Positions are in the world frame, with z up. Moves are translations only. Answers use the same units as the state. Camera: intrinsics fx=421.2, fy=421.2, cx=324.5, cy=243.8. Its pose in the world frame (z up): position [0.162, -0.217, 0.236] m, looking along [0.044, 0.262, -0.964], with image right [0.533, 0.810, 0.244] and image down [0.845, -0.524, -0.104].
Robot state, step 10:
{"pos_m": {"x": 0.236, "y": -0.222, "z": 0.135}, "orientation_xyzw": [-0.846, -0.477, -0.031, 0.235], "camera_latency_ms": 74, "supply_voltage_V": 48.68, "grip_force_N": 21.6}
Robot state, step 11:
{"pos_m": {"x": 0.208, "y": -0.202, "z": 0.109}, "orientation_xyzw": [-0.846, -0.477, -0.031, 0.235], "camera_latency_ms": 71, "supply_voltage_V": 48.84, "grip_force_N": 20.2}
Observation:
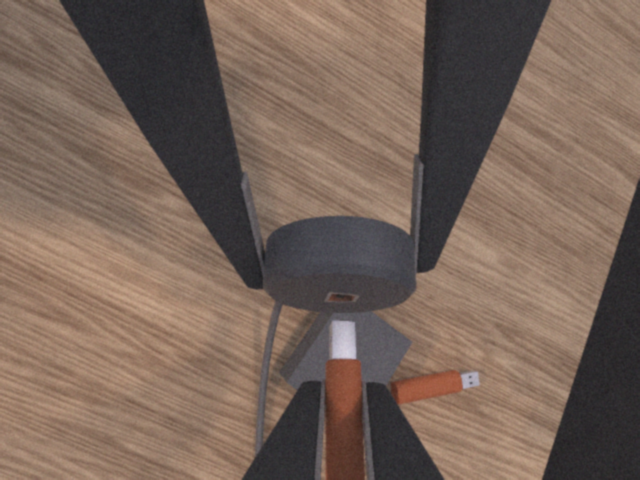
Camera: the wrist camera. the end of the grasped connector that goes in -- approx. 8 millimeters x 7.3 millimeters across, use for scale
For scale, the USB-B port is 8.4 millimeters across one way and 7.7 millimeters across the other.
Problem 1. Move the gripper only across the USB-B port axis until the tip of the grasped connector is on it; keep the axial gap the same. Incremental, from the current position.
{"x": -0.002, "y": 0.000, "z": 0.005}
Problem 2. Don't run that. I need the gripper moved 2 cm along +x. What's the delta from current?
{"x": 0.020, "y": 0.000, "z": 0.000}
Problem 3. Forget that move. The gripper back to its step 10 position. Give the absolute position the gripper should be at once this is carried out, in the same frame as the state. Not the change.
{"x": 0.236, "y": -0.222, "z": 0.135}
